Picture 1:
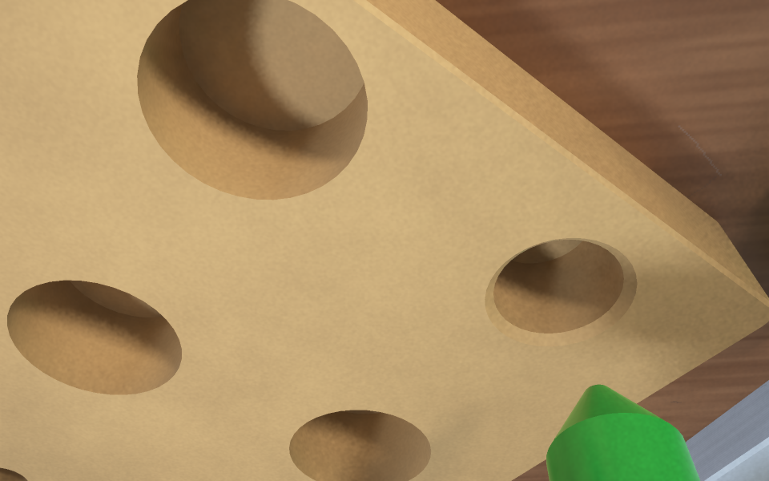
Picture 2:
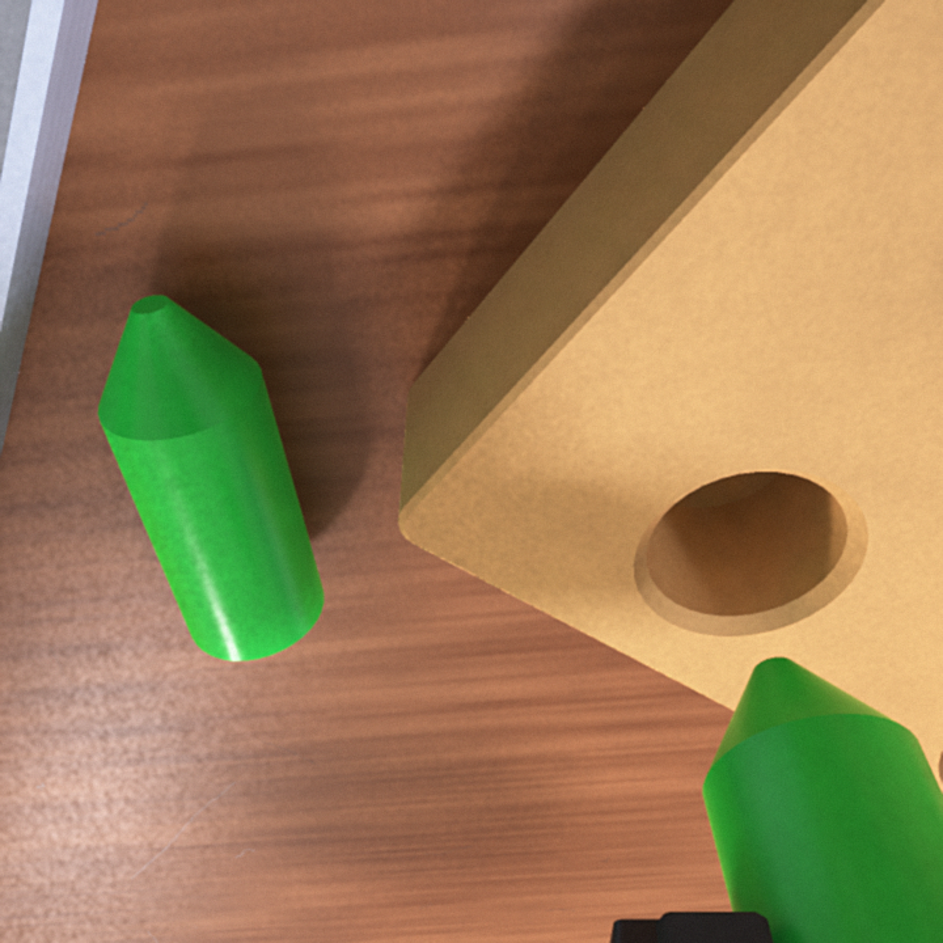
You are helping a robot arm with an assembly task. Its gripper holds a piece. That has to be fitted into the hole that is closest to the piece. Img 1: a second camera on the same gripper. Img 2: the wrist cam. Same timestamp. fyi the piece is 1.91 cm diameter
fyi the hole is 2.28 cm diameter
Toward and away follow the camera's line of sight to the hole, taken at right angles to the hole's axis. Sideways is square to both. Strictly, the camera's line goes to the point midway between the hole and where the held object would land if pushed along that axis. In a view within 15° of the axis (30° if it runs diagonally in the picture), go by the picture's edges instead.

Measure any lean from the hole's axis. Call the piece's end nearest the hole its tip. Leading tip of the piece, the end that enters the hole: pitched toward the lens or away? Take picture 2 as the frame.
Toward the lens

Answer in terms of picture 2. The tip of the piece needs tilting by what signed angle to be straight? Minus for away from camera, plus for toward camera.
-3.9°

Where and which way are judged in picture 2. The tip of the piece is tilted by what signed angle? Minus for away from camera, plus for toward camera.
+3.9°

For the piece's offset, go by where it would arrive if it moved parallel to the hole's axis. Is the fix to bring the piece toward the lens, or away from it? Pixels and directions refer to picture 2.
Away from the lens, 3.8 mm.

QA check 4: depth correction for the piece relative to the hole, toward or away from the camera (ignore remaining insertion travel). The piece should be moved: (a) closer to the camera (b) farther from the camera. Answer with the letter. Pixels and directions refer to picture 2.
b

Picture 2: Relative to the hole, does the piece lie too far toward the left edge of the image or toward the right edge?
It lies too far toward the left edge.

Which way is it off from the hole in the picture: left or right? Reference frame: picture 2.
Left

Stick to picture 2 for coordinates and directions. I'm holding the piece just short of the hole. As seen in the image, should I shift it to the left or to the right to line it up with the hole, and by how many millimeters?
To the right, 1.2 mm
